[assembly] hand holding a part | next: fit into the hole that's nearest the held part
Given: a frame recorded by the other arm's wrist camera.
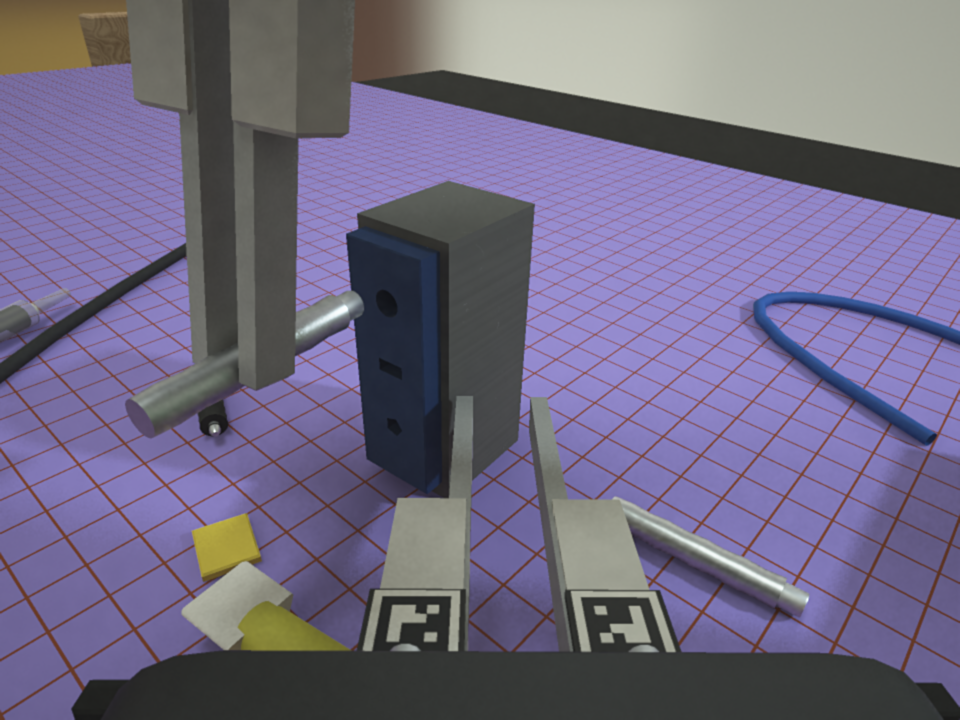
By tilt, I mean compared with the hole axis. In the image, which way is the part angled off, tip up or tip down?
Tip up

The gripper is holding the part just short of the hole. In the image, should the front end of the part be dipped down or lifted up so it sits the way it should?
down

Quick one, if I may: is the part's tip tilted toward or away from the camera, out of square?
Away

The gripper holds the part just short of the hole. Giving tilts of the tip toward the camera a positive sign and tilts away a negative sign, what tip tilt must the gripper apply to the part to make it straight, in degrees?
+3°

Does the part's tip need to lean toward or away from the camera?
It needs to lean toward the camera.

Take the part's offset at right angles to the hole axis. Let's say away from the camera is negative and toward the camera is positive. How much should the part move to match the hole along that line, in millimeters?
-3 mm

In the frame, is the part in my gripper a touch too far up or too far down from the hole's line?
up

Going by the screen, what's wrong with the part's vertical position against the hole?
It's high

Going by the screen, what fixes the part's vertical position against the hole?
Bring it lower
